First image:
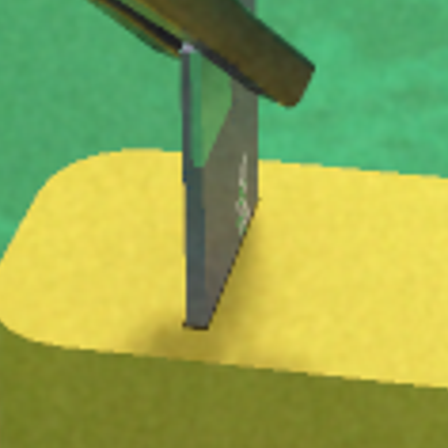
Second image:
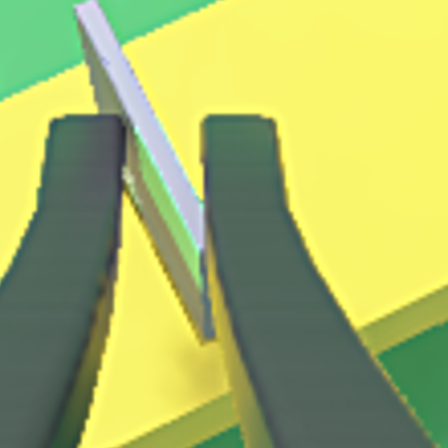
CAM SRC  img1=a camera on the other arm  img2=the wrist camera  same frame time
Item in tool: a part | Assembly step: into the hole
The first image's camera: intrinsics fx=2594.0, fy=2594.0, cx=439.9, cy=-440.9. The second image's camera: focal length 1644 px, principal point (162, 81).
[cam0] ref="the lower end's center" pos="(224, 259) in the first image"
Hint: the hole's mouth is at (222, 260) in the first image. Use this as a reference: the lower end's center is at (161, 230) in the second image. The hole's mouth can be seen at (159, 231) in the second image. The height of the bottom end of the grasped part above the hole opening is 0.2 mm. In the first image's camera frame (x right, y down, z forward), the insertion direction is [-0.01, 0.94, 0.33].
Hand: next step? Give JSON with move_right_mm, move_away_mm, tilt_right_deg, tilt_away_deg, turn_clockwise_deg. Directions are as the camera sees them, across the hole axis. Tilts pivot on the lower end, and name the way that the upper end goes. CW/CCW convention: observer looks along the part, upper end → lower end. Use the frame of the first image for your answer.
{"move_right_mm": -0.2, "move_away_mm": 0.1, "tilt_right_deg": 0, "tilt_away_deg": 0, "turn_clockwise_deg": 0}

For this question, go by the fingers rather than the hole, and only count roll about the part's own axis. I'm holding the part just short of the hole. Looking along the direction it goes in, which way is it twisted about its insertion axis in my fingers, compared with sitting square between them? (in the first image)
Counterclockwise
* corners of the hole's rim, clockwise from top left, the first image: (236, 195), (260, 197), (207, 330), (180, 328)
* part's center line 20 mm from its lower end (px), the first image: (220, 95)
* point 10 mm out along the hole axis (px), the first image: (220, 179)
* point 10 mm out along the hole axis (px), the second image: (154, 201)
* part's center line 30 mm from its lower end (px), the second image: (146, 129)
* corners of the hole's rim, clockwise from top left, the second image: (94, 133), (119, 121), (227, 334), (201, 347)
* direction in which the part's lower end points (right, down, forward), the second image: [0.04, 0.36, 0.93]
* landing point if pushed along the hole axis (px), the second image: (161, 231)
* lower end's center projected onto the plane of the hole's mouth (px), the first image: (224, 260)
